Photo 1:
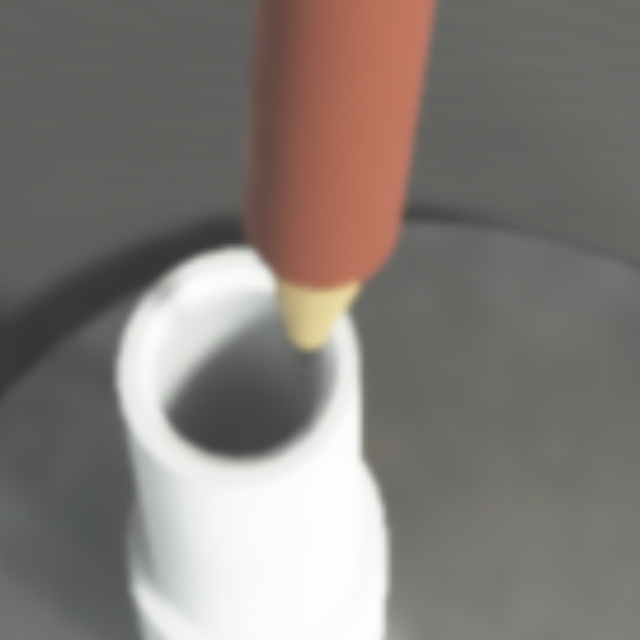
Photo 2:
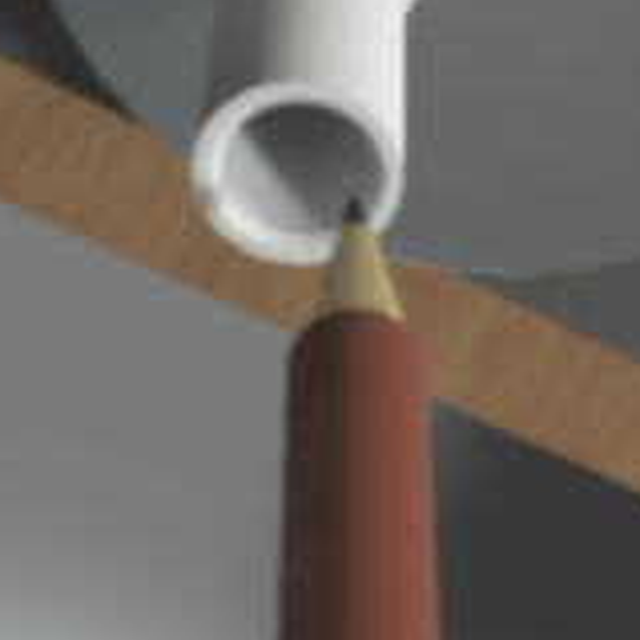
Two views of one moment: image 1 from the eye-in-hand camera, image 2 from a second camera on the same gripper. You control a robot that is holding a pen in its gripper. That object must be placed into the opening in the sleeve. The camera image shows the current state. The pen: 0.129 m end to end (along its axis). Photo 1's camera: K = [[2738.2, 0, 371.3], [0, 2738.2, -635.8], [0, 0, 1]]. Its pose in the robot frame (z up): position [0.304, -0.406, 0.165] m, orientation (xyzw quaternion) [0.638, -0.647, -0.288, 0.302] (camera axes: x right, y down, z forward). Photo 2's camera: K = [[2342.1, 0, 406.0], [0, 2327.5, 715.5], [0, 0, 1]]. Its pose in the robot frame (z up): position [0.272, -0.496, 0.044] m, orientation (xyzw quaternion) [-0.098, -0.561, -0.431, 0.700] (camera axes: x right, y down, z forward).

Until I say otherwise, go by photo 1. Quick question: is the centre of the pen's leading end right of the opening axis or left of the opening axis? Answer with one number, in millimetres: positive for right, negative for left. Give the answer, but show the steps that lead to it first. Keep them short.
Leading end at [305, 359], opening at [238, 366]
Gap along the axis ≈ 8.6 mm
Pushed straight in, it lands at [307, 403]
Its miss has a component of 65.8 px right
Scale that way ≈ 13.54 px/mm
Offset = 65.8 / 13.54 = 4.9 mm
Answer: +4.9

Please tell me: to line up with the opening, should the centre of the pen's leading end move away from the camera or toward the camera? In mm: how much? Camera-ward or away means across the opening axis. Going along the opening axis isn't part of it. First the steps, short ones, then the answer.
Photo 1: leading end at [305, 359], opening at [238, 366]
Photo 2: leading end at [354, 201], opening at [297, 175]
Let g be the gap along the axis, d the offset away from photo 1's camera, and s the offset to the right in photo 1
s ≈ 4.9 mm
In photo 1 it looks -0.1 mm out along the axis: 0.35 g + 0.93 d - 0.03 s = -0.1
In photo 2 it looks 1.7 mm out along the axis: 0.54 g - 0.3 d - 0.79 s = 1.7
Solving: g = 8.6 mm, d = -3.2 mm
Answer: Away, 3.2 mm

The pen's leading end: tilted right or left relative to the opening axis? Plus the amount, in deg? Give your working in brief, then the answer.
Leading end at [305, 359]
30 mm back along its center line: [324, 175]
If it were straight, that would be at [296, 180]
The difference has a component of 28.8 px right
At about 15.87 px/mm, that's 28.8 / 15.87 = 1.8 mm
Its rear end leans asin(1.8 / 30) = 3° that way, so its leading end points left
Answer: Left, 3°

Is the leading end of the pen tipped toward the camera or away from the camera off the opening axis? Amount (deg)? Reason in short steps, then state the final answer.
If it were straight, the pen would be seen about 21° from end-on
It's seen about 22° from end-on
Its rear end leans 22 - 21 = 1° away from the camera, so its leading end points toward the camera
Answer: Toward, 1°
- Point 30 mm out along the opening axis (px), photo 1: [222, 196]
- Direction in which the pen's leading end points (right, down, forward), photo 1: [-0.06, 0.66, 0.75]
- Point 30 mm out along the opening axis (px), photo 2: [284, 393]
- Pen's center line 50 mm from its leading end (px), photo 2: [357, 588]
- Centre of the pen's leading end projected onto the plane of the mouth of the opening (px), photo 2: [356, 144]

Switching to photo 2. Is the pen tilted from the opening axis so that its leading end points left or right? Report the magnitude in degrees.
Left, 1°

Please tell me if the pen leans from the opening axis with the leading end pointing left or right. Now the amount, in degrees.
Left, 1°

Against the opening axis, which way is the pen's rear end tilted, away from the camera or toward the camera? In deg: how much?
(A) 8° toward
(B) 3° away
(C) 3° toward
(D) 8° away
C

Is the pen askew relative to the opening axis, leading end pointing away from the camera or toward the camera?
Away
